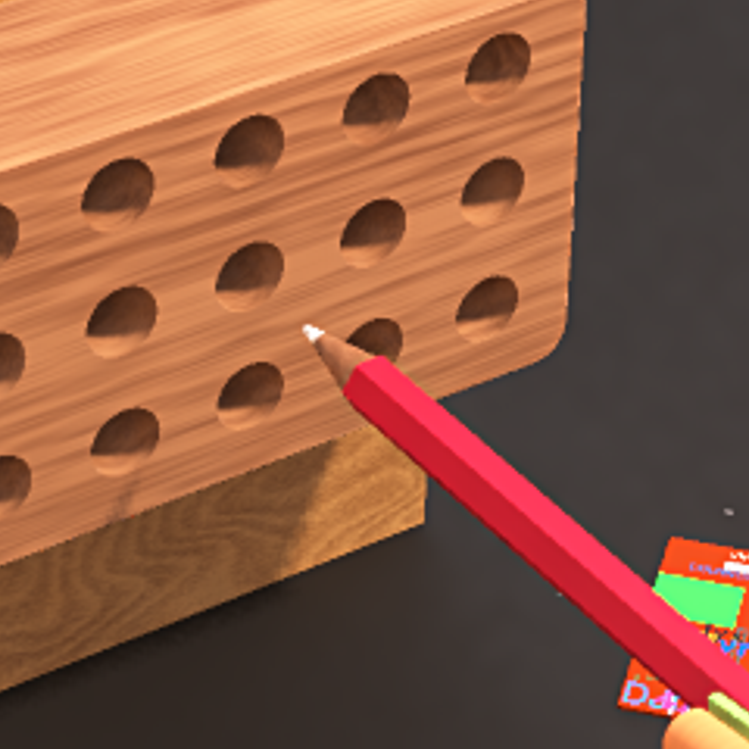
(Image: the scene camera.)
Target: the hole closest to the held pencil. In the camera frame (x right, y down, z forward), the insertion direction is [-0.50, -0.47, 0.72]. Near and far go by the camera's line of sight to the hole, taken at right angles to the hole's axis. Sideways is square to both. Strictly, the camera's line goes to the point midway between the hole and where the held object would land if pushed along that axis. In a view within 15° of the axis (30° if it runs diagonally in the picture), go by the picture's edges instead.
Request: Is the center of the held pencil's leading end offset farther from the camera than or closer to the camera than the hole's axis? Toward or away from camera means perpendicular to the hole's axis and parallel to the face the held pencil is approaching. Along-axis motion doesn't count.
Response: closer
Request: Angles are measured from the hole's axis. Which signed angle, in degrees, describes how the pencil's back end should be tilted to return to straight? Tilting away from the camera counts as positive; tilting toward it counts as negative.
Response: -4°
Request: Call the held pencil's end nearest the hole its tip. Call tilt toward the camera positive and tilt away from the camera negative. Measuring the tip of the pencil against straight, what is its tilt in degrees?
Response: +4°
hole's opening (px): (249, 276)
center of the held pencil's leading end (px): (306, 328)
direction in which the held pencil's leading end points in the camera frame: [-0.54, -0.50, 0.68]
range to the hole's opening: 55.9 cm
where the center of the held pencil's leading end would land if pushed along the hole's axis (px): (237, 266)
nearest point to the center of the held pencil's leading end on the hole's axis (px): (318, 339)
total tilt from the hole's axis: 4°
